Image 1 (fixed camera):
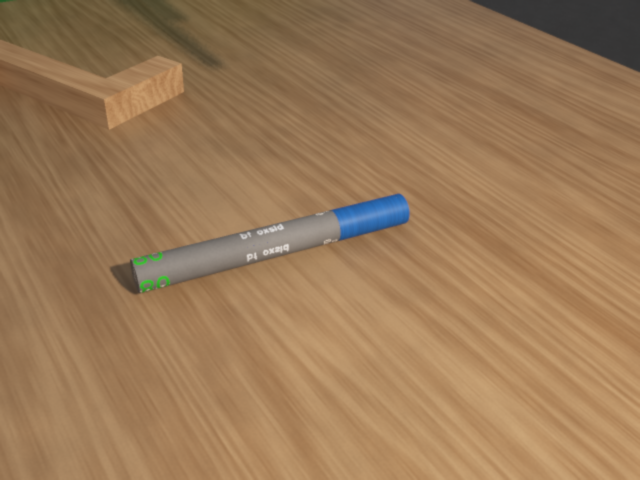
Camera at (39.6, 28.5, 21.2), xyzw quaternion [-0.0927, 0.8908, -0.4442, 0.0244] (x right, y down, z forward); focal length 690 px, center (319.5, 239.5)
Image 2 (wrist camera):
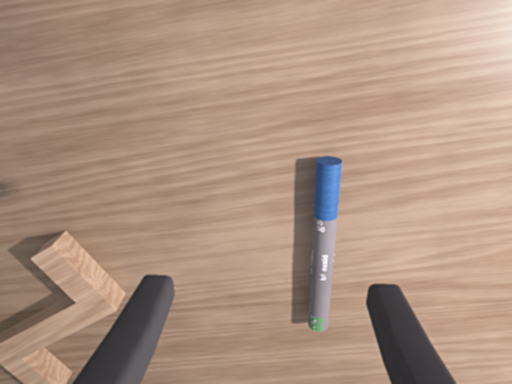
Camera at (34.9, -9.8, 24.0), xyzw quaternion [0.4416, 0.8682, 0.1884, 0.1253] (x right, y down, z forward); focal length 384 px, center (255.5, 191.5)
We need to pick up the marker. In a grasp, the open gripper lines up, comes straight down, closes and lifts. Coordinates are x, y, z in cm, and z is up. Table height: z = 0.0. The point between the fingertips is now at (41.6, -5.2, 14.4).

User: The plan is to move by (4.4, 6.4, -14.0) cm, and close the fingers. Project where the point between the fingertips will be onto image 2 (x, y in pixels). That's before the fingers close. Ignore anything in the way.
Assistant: (309, 242)

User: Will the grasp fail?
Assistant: No

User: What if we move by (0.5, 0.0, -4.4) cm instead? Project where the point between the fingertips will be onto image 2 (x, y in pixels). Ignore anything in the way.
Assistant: (264, 229)

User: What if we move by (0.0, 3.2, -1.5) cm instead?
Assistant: (339, 306)

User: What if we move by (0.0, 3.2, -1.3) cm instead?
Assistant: (341, 311)

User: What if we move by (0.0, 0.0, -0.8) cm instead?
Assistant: (269, 276)

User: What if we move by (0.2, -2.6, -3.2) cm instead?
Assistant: (211, 205)

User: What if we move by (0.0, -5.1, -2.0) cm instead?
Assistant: (147, 177)

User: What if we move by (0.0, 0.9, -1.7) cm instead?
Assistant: (291, 273)
